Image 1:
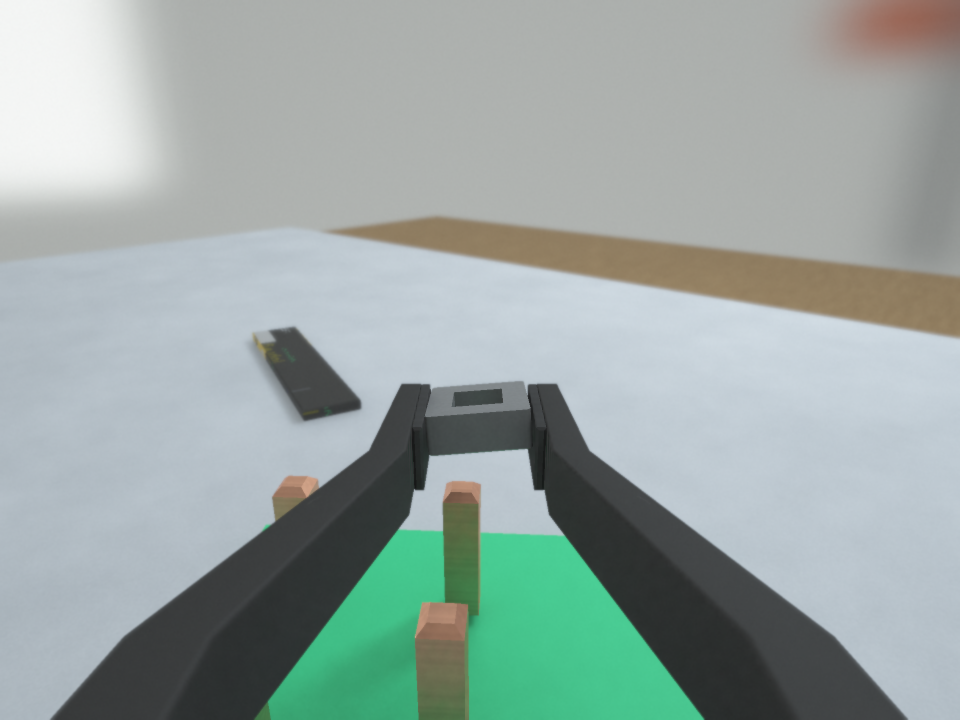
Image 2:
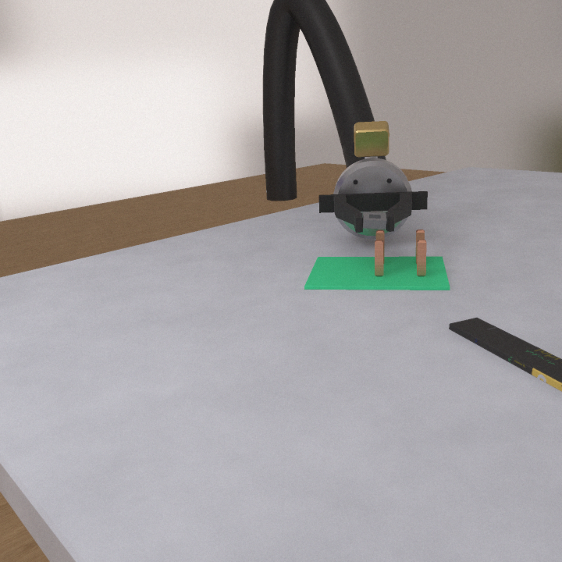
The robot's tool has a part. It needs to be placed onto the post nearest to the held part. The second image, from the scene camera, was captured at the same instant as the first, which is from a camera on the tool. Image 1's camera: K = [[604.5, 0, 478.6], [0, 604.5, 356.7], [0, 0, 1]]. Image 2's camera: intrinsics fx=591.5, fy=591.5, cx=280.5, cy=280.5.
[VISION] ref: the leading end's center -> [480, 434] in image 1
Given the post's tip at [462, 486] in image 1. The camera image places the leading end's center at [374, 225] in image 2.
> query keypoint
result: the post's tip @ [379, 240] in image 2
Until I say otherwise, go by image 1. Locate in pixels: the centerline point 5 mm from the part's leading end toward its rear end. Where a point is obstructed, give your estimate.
[478, 411]
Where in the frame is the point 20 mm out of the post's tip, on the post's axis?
[461, 401]
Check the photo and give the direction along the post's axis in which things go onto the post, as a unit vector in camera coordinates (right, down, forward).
[0.00, 0.94, 0.34]
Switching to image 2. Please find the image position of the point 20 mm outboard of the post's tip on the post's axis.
[378, 217]
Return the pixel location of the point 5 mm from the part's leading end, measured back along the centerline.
[374, 219]
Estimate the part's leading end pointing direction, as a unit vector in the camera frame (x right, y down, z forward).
[-0.01, 0.90, 0.43]
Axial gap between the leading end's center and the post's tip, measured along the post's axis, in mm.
13.4 mm
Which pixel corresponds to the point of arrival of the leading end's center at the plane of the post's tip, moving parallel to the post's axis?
[374, 239]
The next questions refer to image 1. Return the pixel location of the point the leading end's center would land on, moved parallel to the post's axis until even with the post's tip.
[480, 491]
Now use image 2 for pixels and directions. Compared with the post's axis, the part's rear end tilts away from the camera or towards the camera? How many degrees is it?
7 deg towards
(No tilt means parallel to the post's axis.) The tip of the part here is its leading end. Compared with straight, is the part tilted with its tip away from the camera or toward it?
It's tilted with its tip away from the camera.
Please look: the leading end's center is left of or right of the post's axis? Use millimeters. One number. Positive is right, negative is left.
-4.1
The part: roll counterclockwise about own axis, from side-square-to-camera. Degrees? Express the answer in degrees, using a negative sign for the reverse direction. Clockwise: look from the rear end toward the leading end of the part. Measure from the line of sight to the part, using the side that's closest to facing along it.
3
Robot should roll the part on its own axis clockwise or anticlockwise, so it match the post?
clockwise
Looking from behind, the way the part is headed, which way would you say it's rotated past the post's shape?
Counterclockwise.
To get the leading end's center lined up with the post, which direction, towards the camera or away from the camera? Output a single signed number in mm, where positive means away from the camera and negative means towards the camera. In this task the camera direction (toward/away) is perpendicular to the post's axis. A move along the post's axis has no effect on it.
-1.7
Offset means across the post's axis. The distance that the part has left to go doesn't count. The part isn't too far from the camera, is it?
Yes, it is.
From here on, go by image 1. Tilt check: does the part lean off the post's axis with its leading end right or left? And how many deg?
5 deg right
